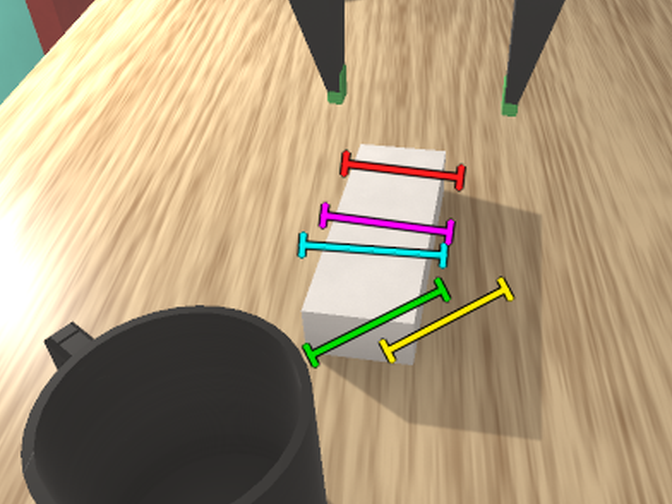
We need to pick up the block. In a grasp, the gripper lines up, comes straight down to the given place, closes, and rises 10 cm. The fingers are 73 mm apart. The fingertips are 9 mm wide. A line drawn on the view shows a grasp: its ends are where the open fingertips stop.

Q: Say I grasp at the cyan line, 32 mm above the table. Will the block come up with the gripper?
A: No
